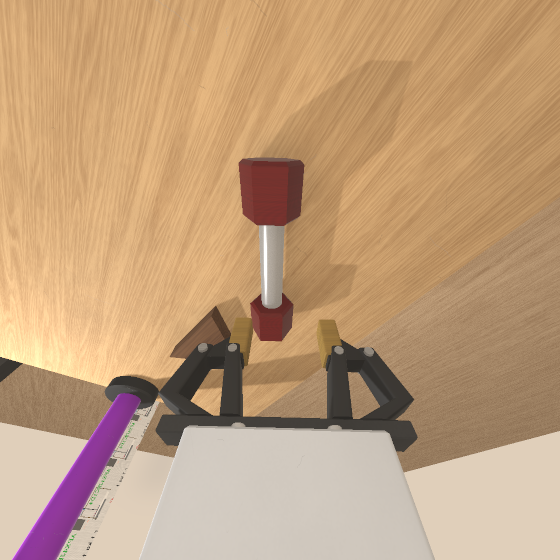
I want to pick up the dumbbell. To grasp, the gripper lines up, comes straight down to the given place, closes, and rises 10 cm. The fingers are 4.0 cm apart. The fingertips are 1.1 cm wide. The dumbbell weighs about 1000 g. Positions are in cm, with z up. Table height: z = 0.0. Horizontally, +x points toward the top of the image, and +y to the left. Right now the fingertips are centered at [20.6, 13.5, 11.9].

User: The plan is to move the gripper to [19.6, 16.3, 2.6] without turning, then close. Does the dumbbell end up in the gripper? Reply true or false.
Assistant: false

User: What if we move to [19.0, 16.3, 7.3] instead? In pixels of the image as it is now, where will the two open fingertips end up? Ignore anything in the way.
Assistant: [229, 298] and [275, 299]

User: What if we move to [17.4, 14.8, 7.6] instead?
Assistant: [247, 313] and [292, 314]

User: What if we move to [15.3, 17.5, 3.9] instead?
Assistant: [229, 304] and [265, 305]

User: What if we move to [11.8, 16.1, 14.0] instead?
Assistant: [225, 423] and [276, 424]

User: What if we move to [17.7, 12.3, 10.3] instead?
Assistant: [274, 336] and [326, 337]

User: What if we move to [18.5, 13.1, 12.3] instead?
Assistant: [260, 352] and [320, 353]

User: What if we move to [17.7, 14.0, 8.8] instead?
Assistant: [254, 321] and [302, 322]

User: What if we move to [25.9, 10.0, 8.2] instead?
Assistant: [310, 222] and [374, 224]
